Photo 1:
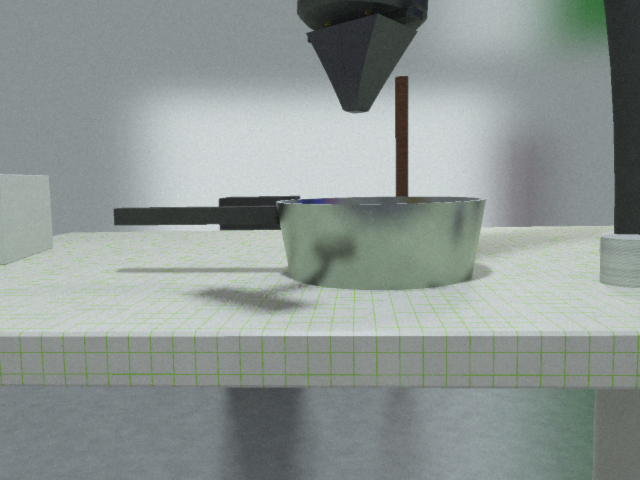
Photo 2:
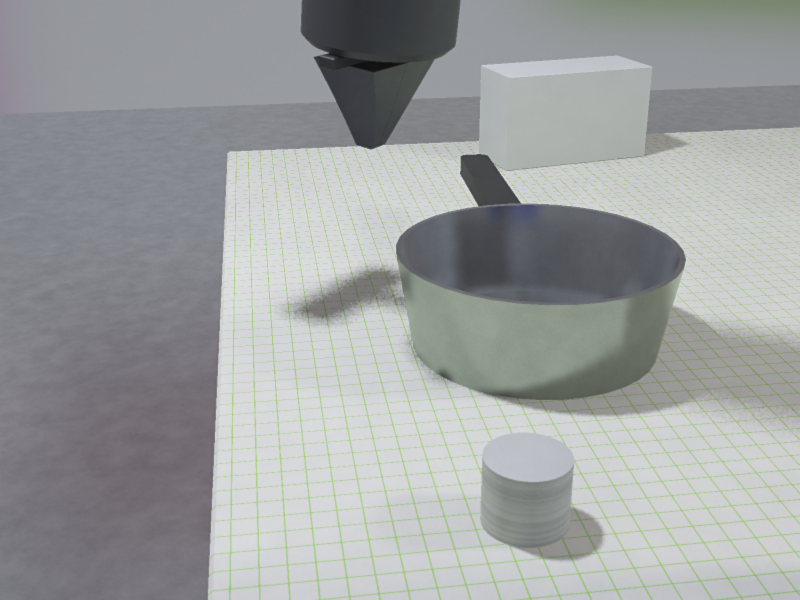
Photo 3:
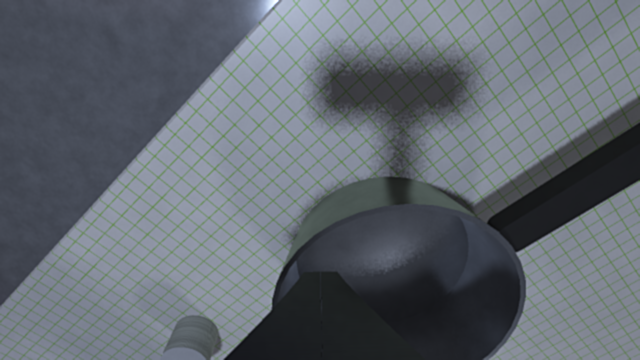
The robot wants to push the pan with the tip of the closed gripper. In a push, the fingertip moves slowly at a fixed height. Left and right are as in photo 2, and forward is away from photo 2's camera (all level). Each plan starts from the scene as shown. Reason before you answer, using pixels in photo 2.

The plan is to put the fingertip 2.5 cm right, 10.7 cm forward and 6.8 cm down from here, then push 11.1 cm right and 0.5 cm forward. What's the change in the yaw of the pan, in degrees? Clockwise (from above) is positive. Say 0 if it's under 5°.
Center of mass: (532, 302)
Path: (412, 202) to (573, 199)
Looking along the push, its line passes 10.6 cm left of the center of mass.
Pushing on the left turns it clockwise.
Answer: 30

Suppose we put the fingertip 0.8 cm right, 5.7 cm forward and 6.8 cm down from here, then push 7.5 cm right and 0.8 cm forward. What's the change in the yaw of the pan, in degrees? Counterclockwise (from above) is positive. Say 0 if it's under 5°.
Center of mass: (532, 302)
Path: (387, 227) to (501, 222)
Looking along the push, its line passes 6.2 cm left of the center of mass.
Pushing on the left turns it clockwise.
Answer: -24
